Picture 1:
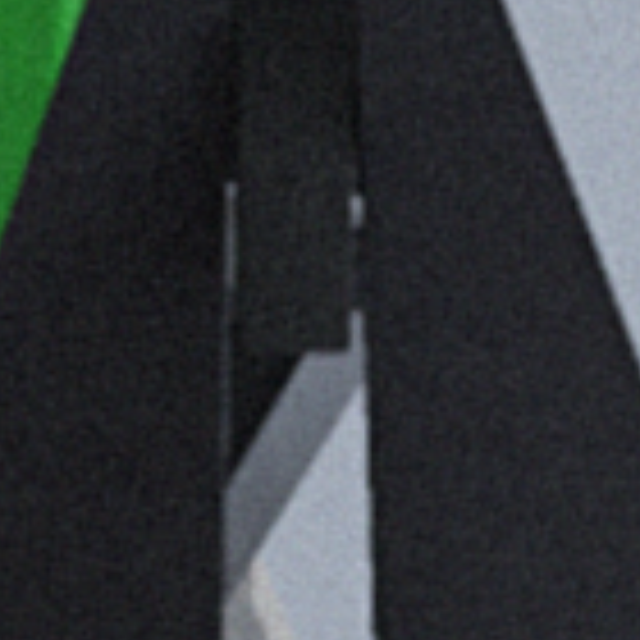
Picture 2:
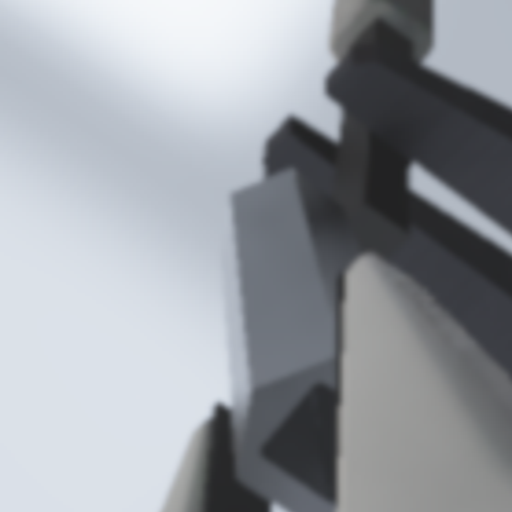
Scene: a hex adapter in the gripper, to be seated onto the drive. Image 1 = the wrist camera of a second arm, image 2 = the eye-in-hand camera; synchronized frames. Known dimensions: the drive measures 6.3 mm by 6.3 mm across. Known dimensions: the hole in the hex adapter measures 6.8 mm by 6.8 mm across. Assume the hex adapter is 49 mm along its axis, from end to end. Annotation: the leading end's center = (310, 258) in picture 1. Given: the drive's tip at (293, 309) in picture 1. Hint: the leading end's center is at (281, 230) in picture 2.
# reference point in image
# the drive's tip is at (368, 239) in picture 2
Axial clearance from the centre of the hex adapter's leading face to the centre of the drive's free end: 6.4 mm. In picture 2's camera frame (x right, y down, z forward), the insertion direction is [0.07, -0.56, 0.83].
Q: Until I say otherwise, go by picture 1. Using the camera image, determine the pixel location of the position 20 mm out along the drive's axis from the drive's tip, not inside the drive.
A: (291, 538)

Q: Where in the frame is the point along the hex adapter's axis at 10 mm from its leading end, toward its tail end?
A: (255, 354)

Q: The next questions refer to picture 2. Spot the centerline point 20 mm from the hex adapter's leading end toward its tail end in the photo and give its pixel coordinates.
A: (296, 299)

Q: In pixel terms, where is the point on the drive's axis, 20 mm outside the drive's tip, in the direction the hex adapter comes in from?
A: (360, 363)

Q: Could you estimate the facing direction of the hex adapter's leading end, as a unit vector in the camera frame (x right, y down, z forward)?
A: [-0.08, -0.28, 0.96]

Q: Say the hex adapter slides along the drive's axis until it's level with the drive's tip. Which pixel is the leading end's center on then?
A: (287, 194)

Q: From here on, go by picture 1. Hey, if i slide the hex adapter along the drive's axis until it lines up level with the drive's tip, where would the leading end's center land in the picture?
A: (310, 181)

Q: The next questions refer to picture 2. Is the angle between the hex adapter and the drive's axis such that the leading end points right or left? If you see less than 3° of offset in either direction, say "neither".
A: Left

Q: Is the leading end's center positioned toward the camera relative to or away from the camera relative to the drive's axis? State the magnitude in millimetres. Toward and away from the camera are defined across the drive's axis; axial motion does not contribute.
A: 5 mm toward

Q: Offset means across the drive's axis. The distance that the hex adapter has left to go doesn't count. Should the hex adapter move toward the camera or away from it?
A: away

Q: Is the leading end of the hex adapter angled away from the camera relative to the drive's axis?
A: Yes
